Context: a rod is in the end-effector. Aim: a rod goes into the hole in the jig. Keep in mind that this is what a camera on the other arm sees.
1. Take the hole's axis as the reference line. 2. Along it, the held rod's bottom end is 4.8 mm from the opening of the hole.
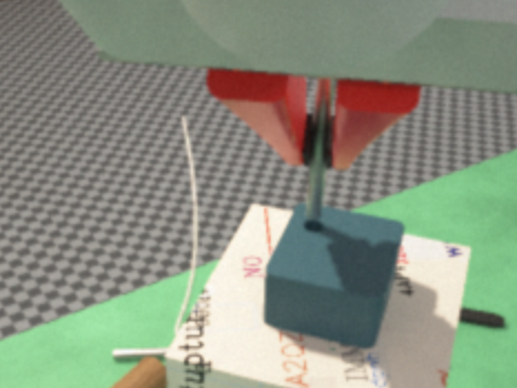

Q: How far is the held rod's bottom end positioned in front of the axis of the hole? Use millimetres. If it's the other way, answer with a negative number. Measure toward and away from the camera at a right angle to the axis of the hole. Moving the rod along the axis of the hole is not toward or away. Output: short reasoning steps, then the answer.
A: Leading end at (313, 215), hole at (314, 225)
Gap along the axis ≈ 4.8 mm
Pushed straight in, it lands at (312, 225)
Its miss has a component of 0.0 px away from the viewer
Scale that way ≈ 1.36 px/mm
Offset = 0.0 / 1.36 = 0.0 mm
=> 0.0

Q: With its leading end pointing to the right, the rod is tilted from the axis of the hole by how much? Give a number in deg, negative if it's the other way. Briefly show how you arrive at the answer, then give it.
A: Leading end at (313, 215)
50 mm back along its center line: (323, 105)
If it were straight, that would be at (323, 105)
The difference has a component of 0.5 px to the left
At about 2.66 px/mm, that's 0.5 / 2.66 = 0.2 mm
Its upper end leans asin(0.2 / 50) = 0° that way
=> 0

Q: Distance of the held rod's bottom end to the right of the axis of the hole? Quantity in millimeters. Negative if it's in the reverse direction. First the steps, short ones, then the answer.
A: Leading end at (313, 215), hole at (314, 225)
Gap along the axis ≈ 4.8 mm
Pushed straight in, it lands at (312, 225)
Its miss has a component of 2.0 px to the left
Scale that way ≈ 2.35 px/mm
Offset = 2.0 / 2.35 = 0.9 mm
=> -0.9

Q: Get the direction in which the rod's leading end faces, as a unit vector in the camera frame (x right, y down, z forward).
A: [-0.01, 0.74, 0.68]
